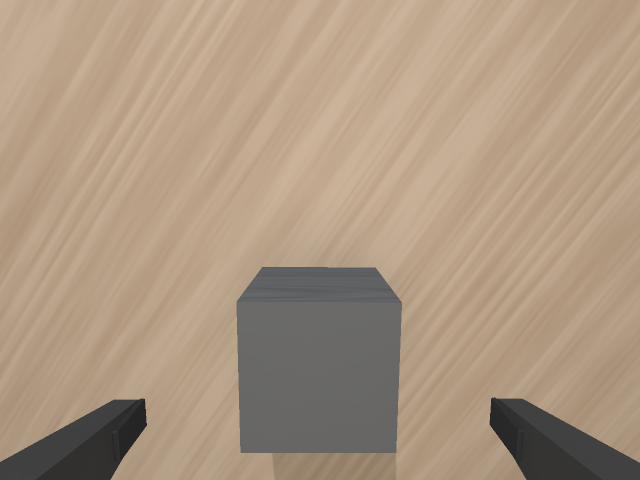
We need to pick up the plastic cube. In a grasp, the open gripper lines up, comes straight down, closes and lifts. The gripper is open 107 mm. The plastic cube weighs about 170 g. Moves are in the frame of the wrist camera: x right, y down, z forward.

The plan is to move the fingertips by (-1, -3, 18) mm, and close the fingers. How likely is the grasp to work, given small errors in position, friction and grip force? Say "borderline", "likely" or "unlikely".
borderline
